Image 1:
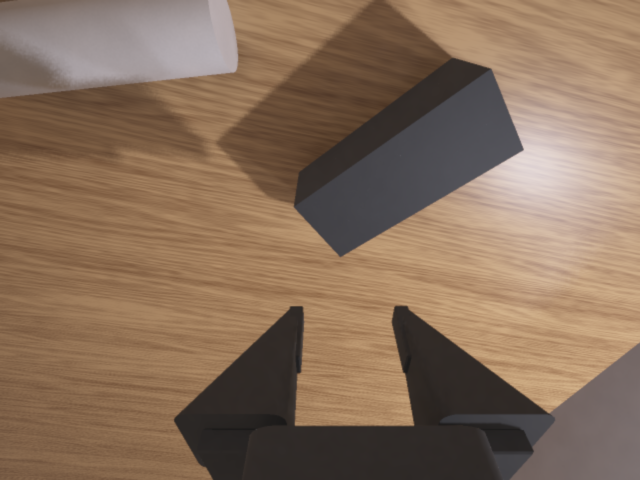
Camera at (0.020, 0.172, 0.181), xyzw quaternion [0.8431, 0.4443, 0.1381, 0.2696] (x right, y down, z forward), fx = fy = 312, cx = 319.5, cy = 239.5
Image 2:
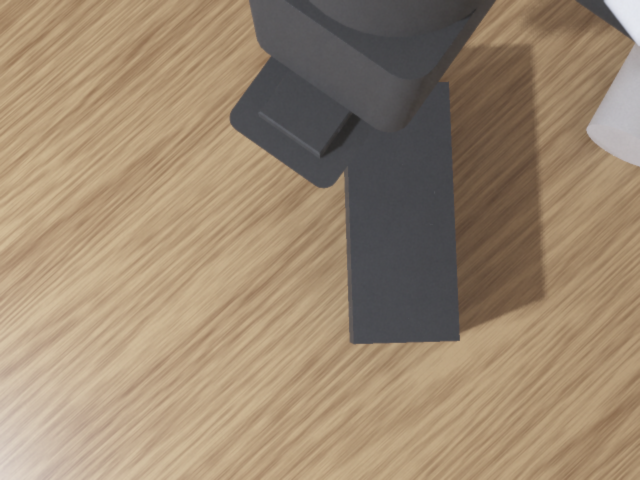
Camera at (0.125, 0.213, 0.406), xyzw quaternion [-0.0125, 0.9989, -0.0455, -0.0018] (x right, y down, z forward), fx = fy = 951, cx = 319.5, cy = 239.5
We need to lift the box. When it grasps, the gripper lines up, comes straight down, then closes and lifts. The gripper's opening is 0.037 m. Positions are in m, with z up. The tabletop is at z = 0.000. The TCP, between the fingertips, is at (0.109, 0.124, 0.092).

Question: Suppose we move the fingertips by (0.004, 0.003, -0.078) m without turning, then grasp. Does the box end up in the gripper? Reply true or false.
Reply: false

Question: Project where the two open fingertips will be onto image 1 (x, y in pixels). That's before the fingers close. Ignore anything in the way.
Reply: (316, 219) and (375, 219)

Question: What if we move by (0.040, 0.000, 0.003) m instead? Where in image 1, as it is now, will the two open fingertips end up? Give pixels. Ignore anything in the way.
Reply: (353, 365) and (432, 365)

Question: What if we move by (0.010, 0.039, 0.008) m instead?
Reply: (404, 305) and (504, 305)

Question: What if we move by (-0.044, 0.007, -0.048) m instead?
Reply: (265, 176) and (344, 176)

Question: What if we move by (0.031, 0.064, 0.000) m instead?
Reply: (480, 295) and (574, 295)
